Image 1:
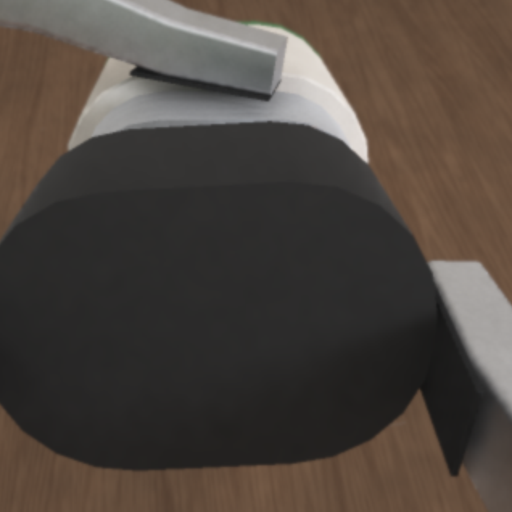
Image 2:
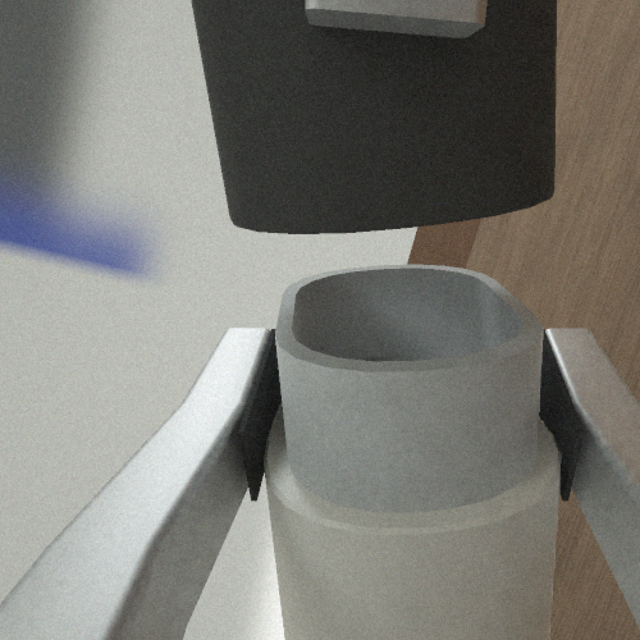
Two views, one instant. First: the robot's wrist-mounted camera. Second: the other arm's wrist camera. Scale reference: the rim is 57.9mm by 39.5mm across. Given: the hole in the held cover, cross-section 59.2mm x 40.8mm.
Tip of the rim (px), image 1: [219, 219]
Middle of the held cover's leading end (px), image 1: [207, 248]
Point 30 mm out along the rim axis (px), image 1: [223, 296]
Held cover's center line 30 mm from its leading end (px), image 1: [205, 337]
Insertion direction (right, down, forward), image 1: [-0.01, -0.47, 0.88]
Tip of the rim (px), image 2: [399, 303]
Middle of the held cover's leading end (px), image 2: [379, 193]
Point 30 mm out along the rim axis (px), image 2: [393, 112]
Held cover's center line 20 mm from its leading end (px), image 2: [366, 48]
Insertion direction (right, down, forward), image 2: [0.03, 0.94, 0.33]
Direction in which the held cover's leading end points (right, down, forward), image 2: [0.08, 0.93, 0.35]
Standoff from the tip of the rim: 18.5 mm
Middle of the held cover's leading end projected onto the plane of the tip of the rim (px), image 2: [384, 309]
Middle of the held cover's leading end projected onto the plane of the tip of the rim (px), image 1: [206, 206]
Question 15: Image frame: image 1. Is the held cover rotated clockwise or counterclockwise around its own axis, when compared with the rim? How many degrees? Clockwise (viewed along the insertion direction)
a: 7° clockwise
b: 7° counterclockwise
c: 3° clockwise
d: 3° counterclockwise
d
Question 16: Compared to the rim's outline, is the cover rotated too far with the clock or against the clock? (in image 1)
against
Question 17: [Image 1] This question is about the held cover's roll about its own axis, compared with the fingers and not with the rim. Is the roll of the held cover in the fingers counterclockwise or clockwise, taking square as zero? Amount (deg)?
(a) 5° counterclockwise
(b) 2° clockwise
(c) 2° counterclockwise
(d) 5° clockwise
a
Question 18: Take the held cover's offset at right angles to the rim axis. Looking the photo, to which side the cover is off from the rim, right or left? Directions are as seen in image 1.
Left
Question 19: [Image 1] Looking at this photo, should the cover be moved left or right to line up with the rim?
It should be moved right.
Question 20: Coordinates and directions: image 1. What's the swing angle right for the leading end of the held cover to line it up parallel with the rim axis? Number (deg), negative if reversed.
-1
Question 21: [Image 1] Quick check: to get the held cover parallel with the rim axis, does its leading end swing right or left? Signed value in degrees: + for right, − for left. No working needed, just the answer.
-1
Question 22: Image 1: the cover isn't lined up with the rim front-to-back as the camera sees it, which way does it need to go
back, away from the camera
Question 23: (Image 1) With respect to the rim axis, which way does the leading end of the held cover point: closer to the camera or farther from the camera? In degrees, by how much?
Farther, 3°
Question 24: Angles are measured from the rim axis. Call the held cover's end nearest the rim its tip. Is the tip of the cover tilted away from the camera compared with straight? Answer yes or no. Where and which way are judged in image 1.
yes
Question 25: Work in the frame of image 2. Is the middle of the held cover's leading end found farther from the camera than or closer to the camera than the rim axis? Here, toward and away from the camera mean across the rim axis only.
Closer
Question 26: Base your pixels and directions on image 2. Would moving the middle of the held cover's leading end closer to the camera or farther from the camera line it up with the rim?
Farther
